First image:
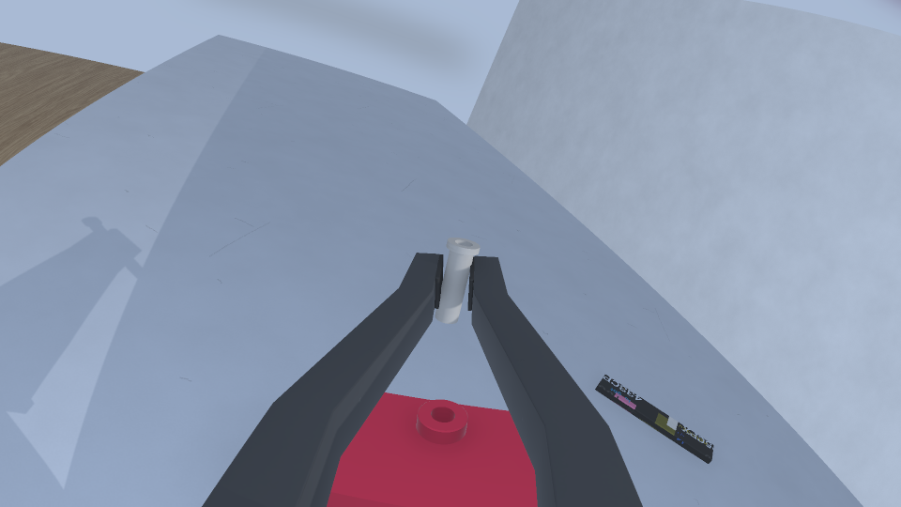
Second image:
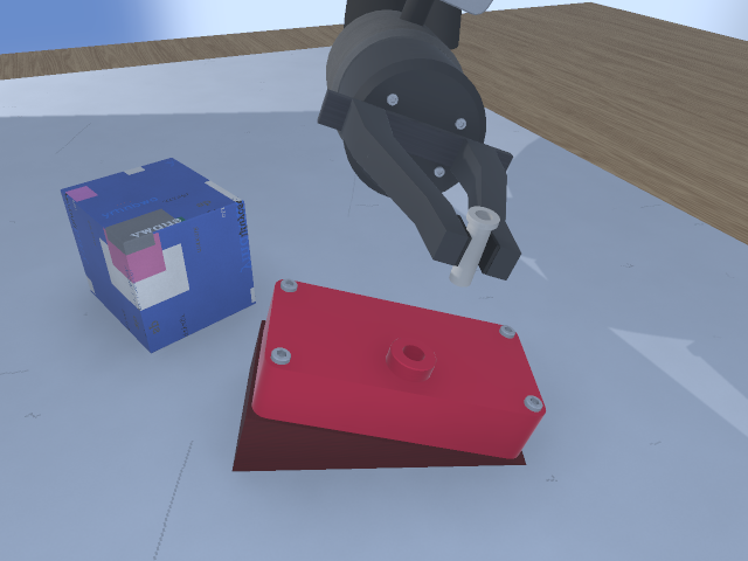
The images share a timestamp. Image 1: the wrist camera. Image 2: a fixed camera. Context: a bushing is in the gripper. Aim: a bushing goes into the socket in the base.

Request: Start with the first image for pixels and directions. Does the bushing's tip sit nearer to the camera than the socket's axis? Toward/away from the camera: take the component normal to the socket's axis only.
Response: No
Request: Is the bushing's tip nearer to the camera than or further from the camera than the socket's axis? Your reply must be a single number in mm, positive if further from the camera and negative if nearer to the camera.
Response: 3.4
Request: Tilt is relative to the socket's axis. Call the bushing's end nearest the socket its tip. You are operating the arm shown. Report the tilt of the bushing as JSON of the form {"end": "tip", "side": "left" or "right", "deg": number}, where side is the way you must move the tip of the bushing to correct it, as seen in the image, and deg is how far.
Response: {"end": "tip", "side": "right", "deg": 5}
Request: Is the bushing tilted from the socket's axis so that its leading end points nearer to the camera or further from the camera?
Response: Nearer
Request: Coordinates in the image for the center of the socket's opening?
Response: [443, 414]
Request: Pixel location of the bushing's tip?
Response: [446, 318]
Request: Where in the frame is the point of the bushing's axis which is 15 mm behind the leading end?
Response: [456, 274]
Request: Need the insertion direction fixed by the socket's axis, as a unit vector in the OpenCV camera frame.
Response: [-0.11, 0.92, 0.36]
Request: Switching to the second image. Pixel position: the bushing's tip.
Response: [460, 279]
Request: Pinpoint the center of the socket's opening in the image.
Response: [413, 352]
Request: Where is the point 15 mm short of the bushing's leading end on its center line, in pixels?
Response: [473, 243]
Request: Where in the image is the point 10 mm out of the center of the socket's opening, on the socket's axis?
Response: [422, 332]
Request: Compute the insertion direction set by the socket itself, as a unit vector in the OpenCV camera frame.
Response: [-0.28, 0.79, 0.54]
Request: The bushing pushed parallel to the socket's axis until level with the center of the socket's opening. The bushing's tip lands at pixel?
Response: [423, 360]
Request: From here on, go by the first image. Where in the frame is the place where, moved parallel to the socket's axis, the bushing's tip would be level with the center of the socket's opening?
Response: [434, 407]
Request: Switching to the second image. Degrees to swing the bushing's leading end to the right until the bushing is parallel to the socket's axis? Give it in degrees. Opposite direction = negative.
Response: -3
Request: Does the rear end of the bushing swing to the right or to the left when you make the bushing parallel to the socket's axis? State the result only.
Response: Right
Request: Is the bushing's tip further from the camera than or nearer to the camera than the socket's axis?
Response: Nearer
